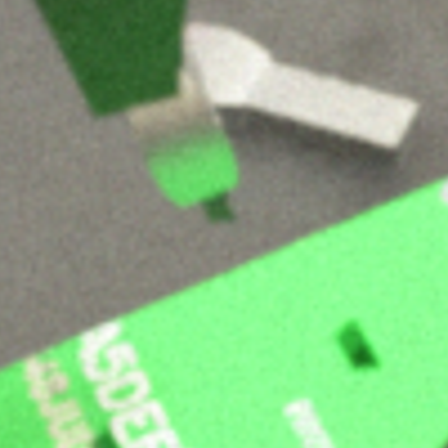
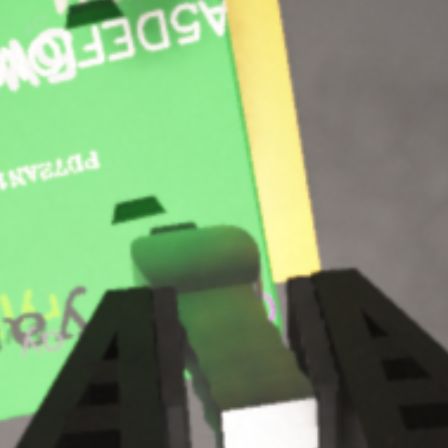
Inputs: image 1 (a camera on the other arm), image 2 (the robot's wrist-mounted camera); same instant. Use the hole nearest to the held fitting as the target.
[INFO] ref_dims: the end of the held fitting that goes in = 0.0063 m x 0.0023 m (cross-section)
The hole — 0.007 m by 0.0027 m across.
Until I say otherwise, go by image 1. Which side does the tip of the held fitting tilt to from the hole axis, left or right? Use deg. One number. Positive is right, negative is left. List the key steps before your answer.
Tip at [217, 201]
10 mm back along its center line: [180, 125]
If it were straight, that would be at [192, 127]
The difference has a component of 11.1 px left
At about 12.1 px/mm, that's 11.1 / 12.1 = 0.9 mm
Its tail end leans asin(0.9 / 10) = 5° that way, so its tip points right
=> +5
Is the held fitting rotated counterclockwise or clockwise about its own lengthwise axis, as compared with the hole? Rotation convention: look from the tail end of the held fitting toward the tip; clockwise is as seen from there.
Clockwise
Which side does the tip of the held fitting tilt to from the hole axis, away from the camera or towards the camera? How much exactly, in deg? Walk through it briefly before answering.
If it were straight, the held fitting would be seen about 41° from end-on
It's seen about 45° from end-on
Its tail end leans 45 - 41 = 4° away from the camera, so its tip points towards the camera
=> Towards, 4 degrees
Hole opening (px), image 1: [355, 347]
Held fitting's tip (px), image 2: [173, 233]
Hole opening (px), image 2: [137, 209]
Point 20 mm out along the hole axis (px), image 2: [152, 287]
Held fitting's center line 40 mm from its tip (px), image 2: [266, 421]
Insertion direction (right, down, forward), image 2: [-0.05, -0.48, 0.88]
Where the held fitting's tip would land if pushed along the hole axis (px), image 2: [151, 145]
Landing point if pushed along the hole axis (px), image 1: [268, 355]
